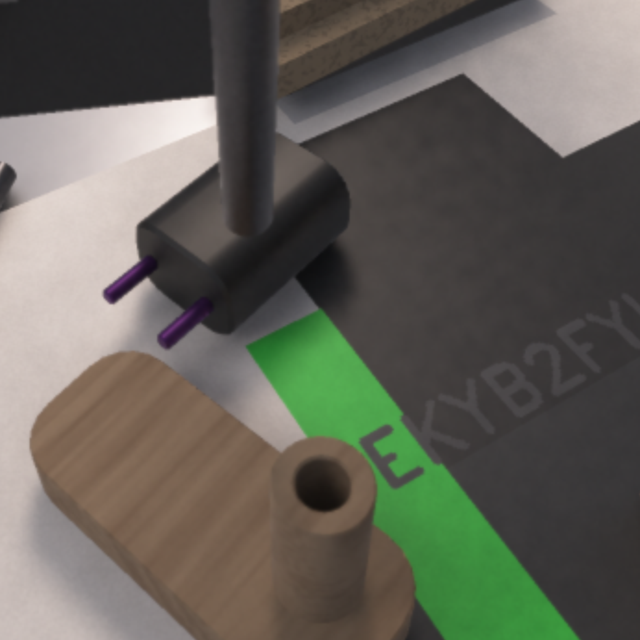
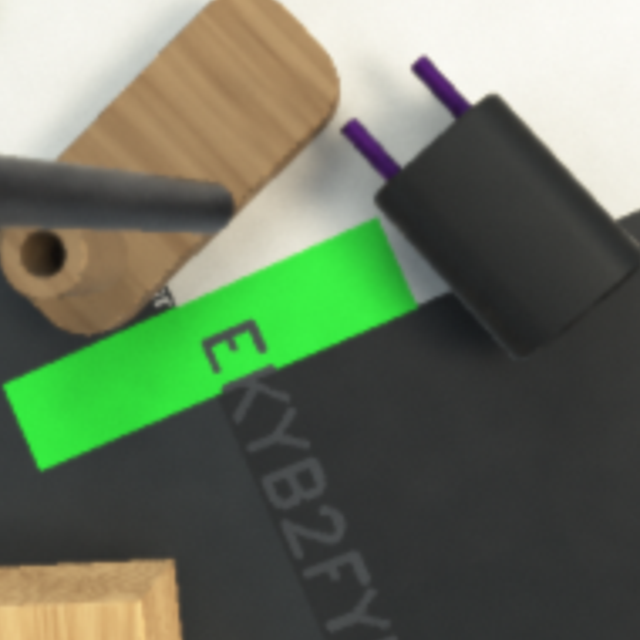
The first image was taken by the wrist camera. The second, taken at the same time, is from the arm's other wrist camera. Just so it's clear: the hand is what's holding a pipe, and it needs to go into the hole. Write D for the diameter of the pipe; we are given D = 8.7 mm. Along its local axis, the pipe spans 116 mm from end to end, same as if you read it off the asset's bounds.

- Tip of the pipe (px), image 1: (247, 214)
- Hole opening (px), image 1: (323, 483)
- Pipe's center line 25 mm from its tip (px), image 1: (246, 133)
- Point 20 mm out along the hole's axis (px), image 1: (326, 418)
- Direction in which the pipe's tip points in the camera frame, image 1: [0.04, 0.53, 0.85]
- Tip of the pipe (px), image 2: (210, 207)
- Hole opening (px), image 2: (42, 254)
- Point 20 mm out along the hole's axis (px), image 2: (8, 255)
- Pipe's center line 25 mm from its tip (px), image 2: (144, 202)
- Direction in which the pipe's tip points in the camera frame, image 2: [0.43, -0.05, 0.90]
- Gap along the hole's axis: 24.9 mm
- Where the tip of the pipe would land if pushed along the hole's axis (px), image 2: (232, 212)
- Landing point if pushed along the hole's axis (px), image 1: (251, 303)

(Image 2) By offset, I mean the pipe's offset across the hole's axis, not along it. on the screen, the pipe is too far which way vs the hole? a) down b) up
b

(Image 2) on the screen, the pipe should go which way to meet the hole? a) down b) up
a

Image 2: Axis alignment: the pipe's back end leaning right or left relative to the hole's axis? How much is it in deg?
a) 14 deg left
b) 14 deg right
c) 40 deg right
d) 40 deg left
a

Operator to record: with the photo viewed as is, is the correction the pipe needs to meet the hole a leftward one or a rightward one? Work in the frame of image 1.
Rightward
